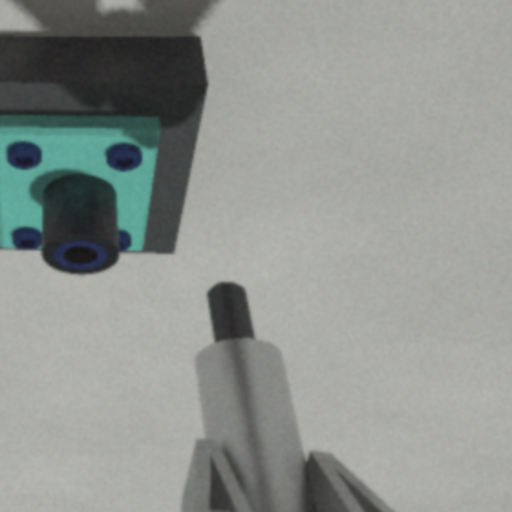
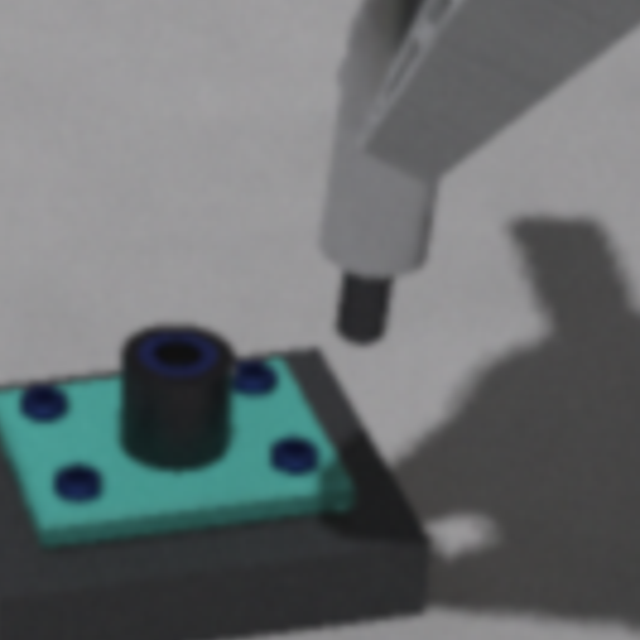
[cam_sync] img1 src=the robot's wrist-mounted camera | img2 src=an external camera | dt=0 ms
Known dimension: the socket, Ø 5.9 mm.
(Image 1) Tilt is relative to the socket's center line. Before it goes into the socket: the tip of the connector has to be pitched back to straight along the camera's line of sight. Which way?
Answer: Toward the lens
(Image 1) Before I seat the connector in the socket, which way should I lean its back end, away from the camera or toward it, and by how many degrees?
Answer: Away from the camera, by 3 degrees.
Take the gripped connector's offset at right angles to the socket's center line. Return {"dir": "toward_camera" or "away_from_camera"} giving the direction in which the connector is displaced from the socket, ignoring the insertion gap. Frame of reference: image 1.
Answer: {"dir": "toward_camera"}
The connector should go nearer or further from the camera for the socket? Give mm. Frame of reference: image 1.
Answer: Further, 11.5 mm.
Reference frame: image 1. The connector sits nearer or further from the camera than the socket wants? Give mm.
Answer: Nearer, 11.5 mm.
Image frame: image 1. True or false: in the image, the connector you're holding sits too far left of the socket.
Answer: False
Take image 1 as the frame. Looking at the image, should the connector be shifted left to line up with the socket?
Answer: Yes
